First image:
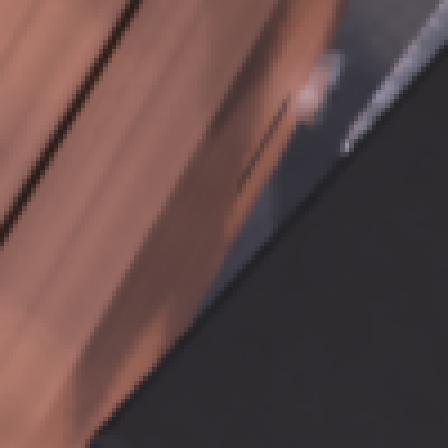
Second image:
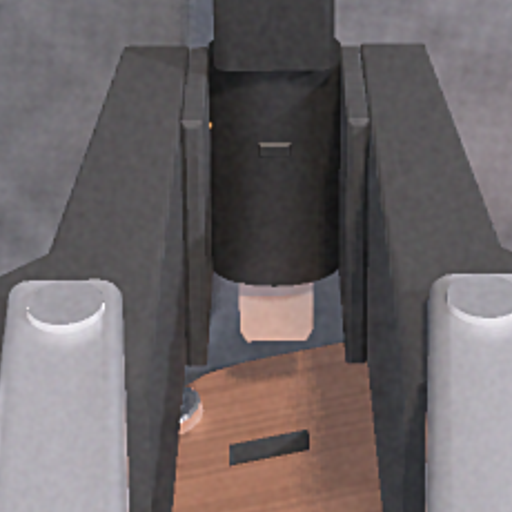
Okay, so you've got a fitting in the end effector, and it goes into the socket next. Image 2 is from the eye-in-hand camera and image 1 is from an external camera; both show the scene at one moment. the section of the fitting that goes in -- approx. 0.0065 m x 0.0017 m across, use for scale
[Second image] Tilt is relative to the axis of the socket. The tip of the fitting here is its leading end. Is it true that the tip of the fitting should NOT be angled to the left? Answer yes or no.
yes
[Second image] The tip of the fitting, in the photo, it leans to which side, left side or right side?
left
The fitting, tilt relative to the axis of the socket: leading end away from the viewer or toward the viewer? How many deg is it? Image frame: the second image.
toward, 2°
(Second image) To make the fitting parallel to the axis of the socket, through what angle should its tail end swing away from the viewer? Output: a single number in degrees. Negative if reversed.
-2
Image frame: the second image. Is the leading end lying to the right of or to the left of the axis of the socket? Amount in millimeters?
right, 3.2 mm
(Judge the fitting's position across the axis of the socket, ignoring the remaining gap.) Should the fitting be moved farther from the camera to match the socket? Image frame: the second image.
No
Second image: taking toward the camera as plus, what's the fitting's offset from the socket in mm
-2.1 mm
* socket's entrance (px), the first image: (263, 144)
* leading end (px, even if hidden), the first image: (383, 268)
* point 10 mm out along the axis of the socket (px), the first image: (413, 214)
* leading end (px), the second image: (276, 336)
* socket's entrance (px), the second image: (269, 447)
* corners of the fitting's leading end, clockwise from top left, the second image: (247, 331), (305, 330), (305, 340), (247, 341)
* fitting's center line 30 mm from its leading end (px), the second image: (274, 30)
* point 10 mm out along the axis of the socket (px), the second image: (245, 359)
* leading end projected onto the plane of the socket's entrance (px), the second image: (298, 420)
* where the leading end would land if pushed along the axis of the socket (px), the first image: (238, 200)
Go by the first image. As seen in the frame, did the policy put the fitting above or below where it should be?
Below
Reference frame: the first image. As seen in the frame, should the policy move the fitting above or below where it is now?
Above
